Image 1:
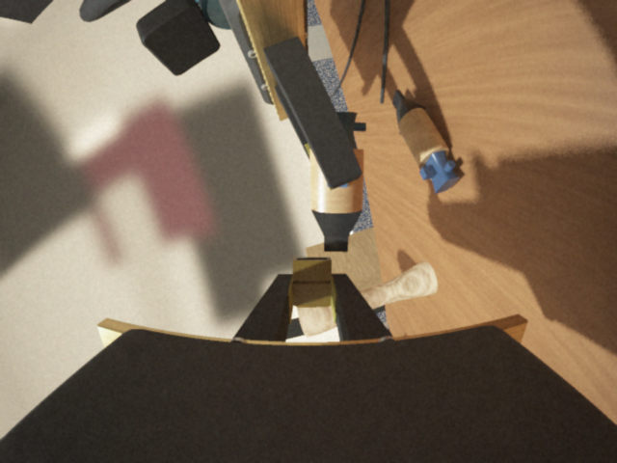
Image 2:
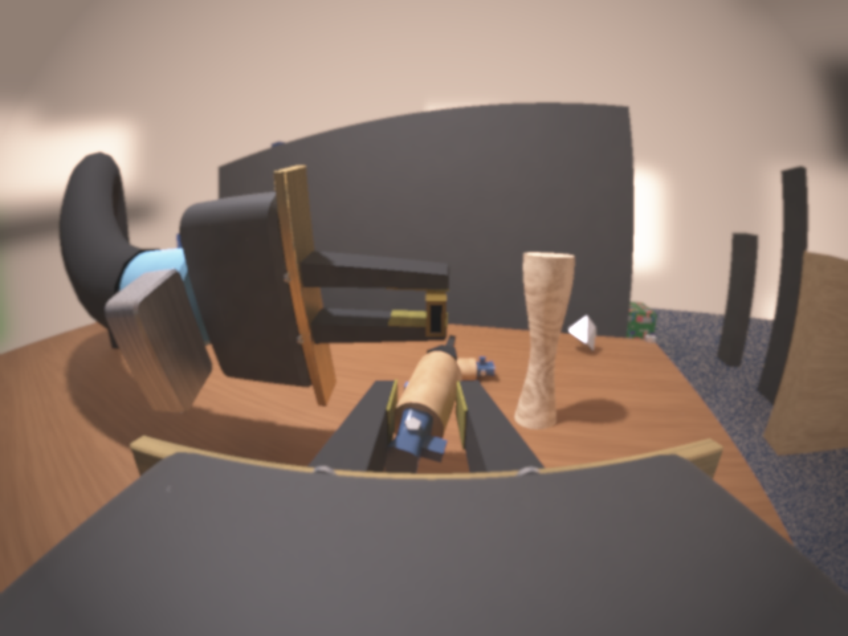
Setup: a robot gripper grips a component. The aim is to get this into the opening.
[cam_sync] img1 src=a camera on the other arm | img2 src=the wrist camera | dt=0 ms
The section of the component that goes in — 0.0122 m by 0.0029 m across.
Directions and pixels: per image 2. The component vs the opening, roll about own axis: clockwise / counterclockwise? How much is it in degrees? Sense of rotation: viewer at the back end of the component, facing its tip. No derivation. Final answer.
5° clockwise

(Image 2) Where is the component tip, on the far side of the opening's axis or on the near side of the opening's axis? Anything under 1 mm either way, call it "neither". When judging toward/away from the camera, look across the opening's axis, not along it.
Far side

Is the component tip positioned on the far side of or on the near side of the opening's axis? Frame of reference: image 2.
Far side

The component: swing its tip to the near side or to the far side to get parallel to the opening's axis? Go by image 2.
Near side

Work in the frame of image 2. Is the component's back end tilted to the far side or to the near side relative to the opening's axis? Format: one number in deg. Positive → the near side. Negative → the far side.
2

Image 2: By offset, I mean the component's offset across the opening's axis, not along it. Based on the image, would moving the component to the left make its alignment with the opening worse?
No

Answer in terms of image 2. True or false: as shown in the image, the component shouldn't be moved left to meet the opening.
False

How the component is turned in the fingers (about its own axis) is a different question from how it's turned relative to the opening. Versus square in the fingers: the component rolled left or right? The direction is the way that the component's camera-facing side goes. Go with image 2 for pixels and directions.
Right

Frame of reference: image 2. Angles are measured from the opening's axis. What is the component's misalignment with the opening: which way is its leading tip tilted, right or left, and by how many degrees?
Right, 16 degrees

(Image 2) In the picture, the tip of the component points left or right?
right
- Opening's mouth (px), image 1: (311, 258)
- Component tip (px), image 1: (335, 250)
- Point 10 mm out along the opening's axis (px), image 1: (311, 238)
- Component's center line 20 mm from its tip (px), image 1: (336, 212)
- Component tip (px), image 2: (451, 345)
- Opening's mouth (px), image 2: (435, 319)
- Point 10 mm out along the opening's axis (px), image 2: (436, 331)
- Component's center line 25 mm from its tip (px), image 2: (437, 380)
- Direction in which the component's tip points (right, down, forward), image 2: [0.28, -0.48, 0.83]
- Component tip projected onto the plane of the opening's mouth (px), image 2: (451, 342)
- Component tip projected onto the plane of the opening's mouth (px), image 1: (335, 255)
